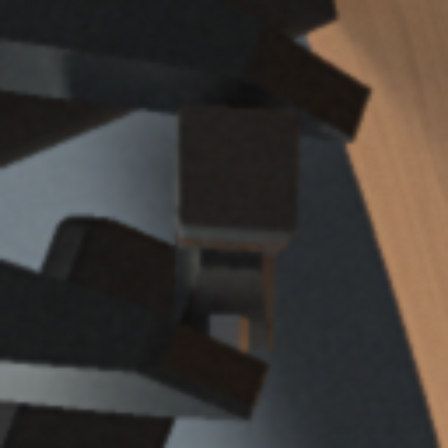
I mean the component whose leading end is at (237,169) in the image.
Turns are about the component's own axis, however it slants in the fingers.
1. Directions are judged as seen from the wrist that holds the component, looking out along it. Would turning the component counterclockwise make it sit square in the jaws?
Yes
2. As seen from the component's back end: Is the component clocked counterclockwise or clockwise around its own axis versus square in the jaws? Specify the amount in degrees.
Clockwise, 19 degrees
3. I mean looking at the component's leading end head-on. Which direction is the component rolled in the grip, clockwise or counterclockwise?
Counterclockwise
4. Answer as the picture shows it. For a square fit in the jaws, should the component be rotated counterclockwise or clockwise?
Clockwise
